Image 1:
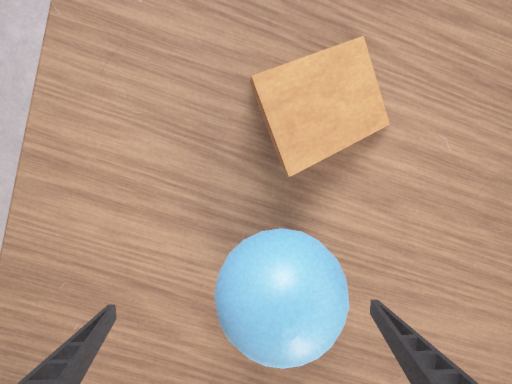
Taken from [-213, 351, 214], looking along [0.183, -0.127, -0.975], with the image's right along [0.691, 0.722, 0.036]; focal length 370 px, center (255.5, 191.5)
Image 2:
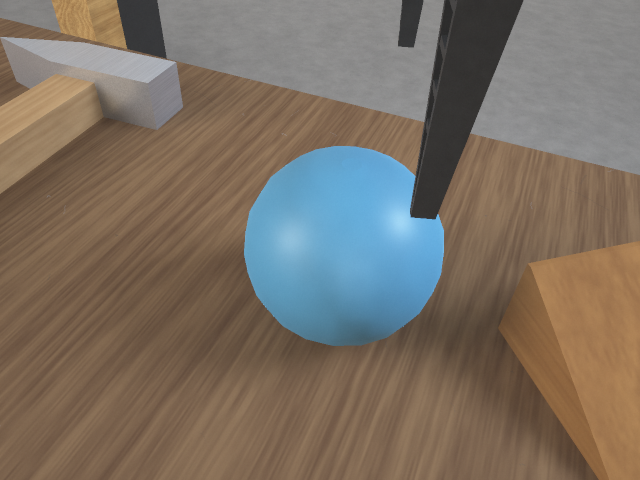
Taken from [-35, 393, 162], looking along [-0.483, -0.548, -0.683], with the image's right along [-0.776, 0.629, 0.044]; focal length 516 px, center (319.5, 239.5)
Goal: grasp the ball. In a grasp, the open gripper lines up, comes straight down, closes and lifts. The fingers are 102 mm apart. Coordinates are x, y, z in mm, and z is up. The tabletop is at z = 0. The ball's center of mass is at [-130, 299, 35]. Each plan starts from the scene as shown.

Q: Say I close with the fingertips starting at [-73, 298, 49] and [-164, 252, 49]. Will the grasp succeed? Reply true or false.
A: false

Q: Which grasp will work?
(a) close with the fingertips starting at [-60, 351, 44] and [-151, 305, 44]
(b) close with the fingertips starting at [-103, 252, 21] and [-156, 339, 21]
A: (b)

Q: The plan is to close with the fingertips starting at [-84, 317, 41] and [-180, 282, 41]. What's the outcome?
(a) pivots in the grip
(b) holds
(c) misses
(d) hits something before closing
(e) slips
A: b
